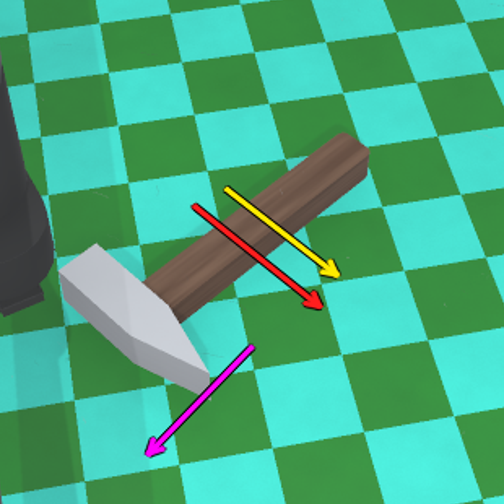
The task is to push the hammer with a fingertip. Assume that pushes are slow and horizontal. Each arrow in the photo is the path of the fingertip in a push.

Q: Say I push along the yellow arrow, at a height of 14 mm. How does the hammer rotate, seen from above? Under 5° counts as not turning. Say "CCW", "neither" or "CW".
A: CW
